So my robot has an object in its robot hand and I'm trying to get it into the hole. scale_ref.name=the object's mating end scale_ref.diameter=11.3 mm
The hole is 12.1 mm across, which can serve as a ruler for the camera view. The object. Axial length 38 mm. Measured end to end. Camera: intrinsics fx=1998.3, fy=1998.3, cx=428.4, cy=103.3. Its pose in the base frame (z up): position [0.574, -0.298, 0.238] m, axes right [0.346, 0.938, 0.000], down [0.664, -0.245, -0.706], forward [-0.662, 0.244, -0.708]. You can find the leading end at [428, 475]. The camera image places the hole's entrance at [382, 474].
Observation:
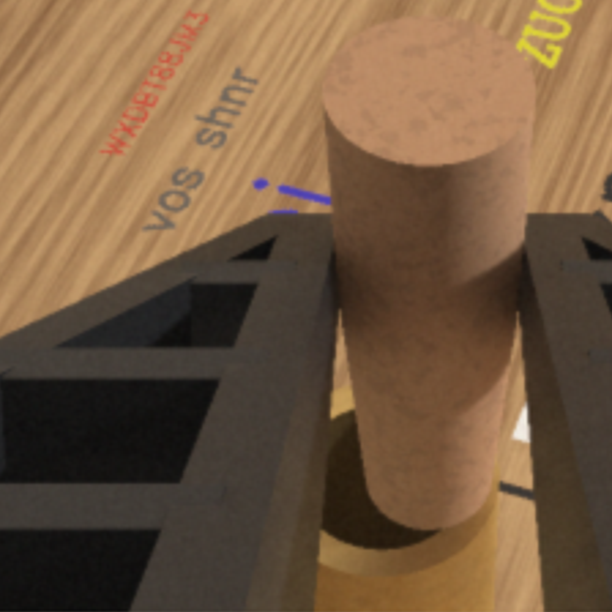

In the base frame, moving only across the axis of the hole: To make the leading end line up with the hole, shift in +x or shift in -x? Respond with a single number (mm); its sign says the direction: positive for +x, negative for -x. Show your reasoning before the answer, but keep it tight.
Move right ≈ -3.2 mm, along [0.33, 0.94, 0.00]
Move away from the camera ≈ 0.2 mm, along [-0.94, 0.33, 0.00]
x: -3.2 × 0.33 + 0.2 × -0.94 = -1.2 mm
So: -1.2

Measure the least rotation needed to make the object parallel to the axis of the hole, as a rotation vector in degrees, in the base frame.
[0, 0, 0]

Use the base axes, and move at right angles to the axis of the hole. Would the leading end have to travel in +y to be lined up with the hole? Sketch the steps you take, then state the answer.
Move right ≈ -3.2 mm, along [0.33, 0.94, 0.00]
Move away from the camera ≈ 0.2 mm, along [-0.94, 0.33, 0.00]
y: -3.2 × 0.94 + 0.2 × 0.33 = -2.9 mm
So: no

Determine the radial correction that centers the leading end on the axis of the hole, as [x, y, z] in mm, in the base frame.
[-1.3, -2.9, 0.0]

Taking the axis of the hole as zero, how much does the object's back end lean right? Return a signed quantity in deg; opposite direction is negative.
0

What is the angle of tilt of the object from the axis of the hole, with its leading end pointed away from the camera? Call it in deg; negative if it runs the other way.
0

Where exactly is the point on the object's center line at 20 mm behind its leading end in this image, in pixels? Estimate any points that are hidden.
[428, 291]

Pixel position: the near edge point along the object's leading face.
[430, 529]

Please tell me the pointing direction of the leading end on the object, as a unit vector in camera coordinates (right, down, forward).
[0.00, 0.71, 0.71]

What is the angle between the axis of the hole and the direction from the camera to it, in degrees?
34

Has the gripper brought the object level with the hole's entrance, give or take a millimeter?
yes

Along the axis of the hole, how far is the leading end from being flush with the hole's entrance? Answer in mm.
0.2 mm

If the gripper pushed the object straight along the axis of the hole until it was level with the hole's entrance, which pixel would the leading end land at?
[428, 476]
